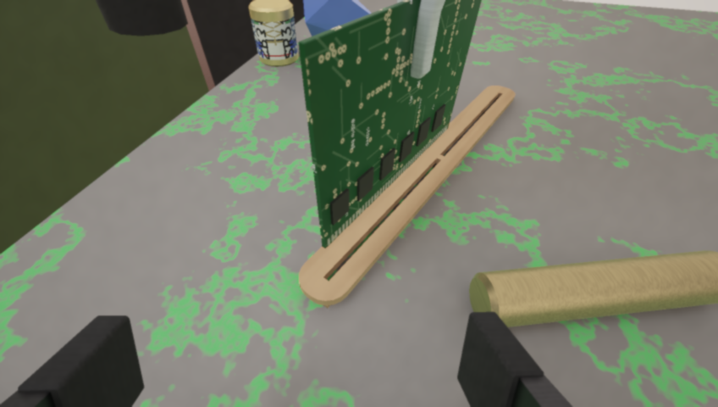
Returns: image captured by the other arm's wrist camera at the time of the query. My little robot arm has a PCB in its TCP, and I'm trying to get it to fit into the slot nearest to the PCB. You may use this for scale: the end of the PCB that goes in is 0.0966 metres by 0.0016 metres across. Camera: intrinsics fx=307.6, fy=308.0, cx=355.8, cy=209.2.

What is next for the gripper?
It's lined up and straight, so guide it straight in.

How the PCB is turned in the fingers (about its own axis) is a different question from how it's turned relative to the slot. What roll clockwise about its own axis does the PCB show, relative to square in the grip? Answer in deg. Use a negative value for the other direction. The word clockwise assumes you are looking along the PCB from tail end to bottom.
0
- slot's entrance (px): [392, 208]
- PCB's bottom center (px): [397, 176]
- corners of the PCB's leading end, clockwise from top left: [326, 242], [442, 130], [445, 131], [330, 244]
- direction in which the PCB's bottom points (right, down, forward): [-0.01, 0.68, 0.73]
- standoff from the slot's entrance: 20.0 mm
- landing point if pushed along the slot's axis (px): [392, 208]
